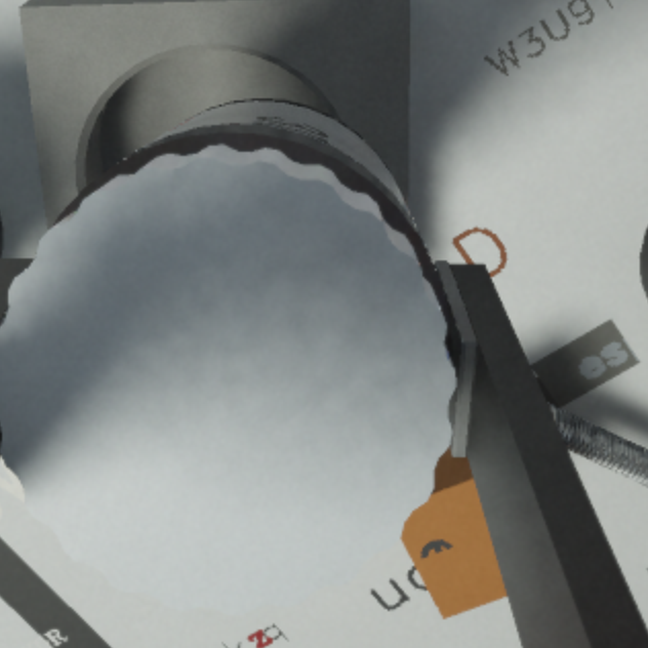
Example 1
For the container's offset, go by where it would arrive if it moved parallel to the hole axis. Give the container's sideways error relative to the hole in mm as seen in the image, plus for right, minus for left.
+13 mm
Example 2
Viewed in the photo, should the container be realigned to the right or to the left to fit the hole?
Left
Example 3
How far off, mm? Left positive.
-13 mm
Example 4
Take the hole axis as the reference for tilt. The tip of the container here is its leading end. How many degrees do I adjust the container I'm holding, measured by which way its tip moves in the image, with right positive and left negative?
-4°
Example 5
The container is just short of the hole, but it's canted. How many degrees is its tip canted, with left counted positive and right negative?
-4°
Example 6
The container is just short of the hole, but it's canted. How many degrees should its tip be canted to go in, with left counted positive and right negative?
+4°
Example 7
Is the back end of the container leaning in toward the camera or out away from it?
toward
